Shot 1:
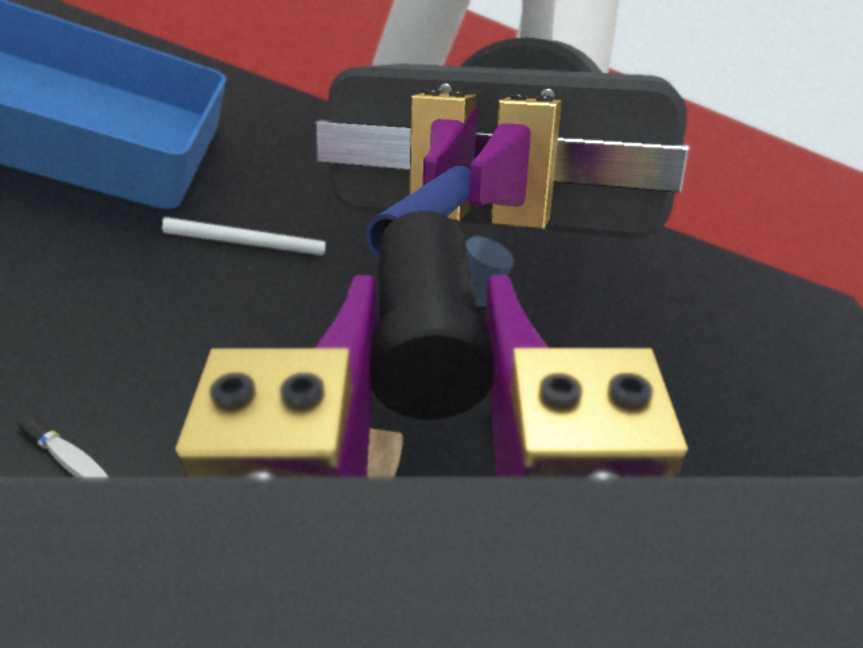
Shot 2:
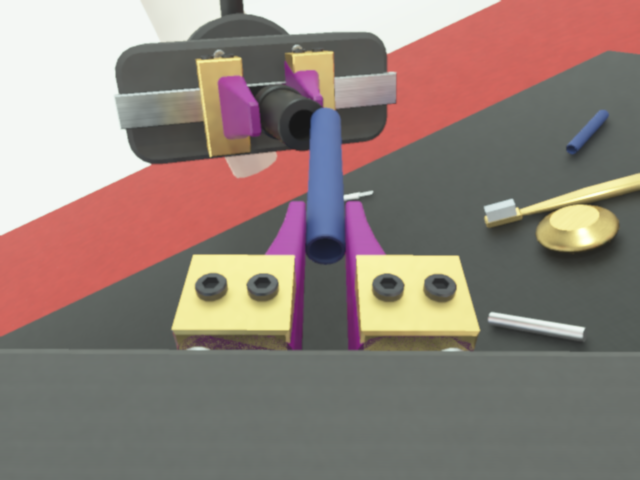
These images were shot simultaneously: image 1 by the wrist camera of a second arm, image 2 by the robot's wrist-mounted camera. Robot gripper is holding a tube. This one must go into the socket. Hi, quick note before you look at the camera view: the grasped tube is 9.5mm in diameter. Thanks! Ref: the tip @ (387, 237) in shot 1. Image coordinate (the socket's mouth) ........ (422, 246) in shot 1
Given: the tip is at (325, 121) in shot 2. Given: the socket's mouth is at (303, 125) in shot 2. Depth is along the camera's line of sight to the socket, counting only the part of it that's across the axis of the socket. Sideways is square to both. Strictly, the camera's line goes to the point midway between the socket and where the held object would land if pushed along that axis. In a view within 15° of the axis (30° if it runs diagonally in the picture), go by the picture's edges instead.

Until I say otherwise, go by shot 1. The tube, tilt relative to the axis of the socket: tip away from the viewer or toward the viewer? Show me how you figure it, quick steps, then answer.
Tip at (387, 237)
50 mm back along its center line: (449, 191)
If it were straight, that would be at (386, 129)
The difference has a component of 54.8 px away from the viewer
At about 3.53 px/mm, that's 54.8 / 3.53 = 15.5 mm
Its back end leans asin(15.5 / 50) = 18° that way, so its tip points toward the viewer
Answer: toward
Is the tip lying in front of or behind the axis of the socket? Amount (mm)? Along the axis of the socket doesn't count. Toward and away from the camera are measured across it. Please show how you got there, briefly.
Shot 1: tip at (387, 237), socket at (422, 246)
Shot 2: tip at (325, 121), socket at (303, 125)
Let g be the gap along the axis, d the offset away from shot 1's camera, and s the offset to the right in shot 1
s ≈ -6.8 mm
In shot 1 it looks 2.4 mm out along the axis: 0.56 g - 0.83 d - 0.04 s = 2.4
In shot 2 it looks 5.6 mm out along the axis: 0.32 g + 0.51 d - 0.8 s = 5.6
Solving: g = 2.2 mm, d = -1.1 mm
Answer: 1.1 mm in front
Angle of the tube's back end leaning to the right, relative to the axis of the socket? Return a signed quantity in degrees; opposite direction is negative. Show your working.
Tip at (387, 237)
50 mm back along its center line: (449, 191)
If it were straight, that would be at (386, 129)
The difference has a component of 60.2 px to the right
At about 3.86 px/mm, that's 60.2 / 3.86 = 15.6 mm
Its back end leans asin(15.6 / 50) = 18° that way, so its tip points to the left
Answer: +18
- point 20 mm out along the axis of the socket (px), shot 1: (418, 196)
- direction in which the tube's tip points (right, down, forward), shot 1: [-0.27, 0.36, -0.90]
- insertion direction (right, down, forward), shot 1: [0.05, 0.64, -0.76]
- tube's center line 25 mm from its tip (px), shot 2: (325, 162)
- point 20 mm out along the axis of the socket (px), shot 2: (323, 136)
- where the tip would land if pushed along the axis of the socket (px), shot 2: (323, 120)
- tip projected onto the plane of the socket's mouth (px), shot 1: (387, 243)
